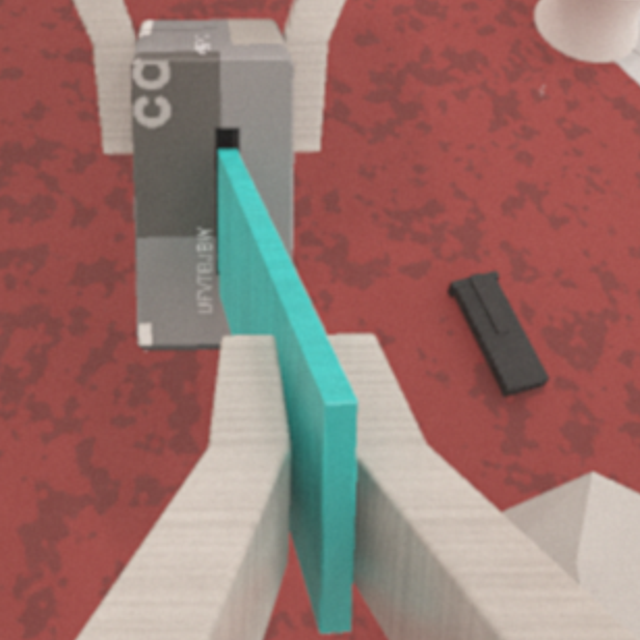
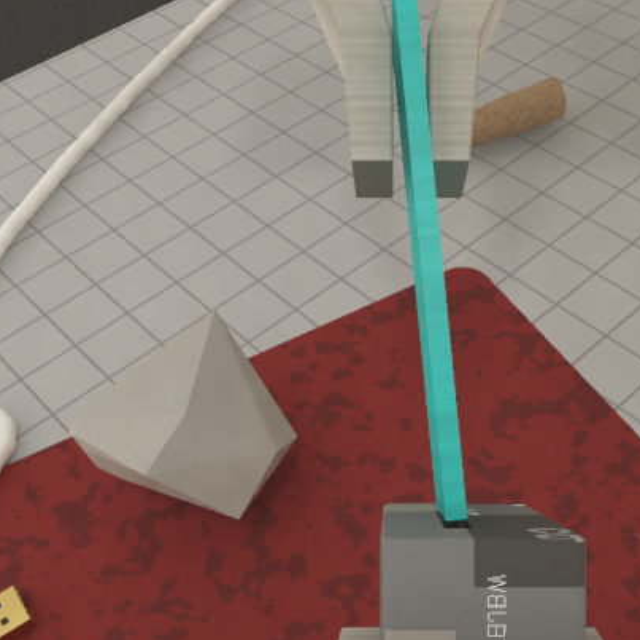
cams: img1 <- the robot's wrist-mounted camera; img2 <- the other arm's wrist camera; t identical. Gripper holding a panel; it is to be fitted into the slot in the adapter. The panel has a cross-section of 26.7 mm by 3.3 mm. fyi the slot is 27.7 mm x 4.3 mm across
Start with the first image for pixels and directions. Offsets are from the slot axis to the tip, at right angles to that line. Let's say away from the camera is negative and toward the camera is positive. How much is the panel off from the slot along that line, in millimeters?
-3.4 mm
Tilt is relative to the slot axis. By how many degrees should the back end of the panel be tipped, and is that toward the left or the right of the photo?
6°, toward the left.
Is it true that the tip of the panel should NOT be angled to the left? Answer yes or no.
yes
